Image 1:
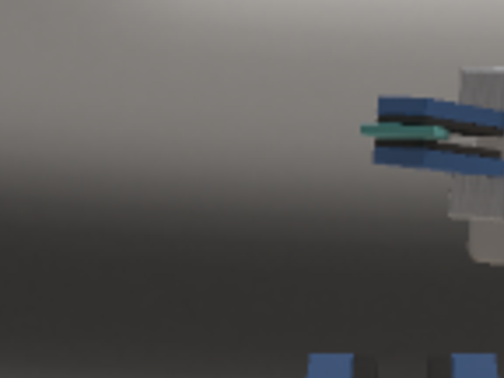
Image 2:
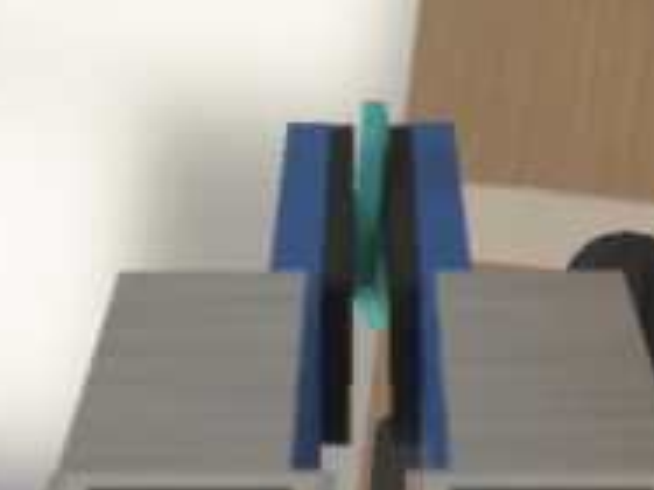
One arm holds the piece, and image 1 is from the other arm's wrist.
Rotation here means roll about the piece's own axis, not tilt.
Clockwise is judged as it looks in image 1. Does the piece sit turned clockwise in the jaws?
no

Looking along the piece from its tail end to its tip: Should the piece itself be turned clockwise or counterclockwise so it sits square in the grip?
counterclockwise

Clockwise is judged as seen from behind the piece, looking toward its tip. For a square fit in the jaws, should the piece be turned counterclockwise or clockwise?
counterclockwise

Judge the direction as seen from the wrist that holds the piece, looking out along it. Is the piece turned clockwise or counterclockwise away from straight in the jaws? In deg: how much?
4° clockwise
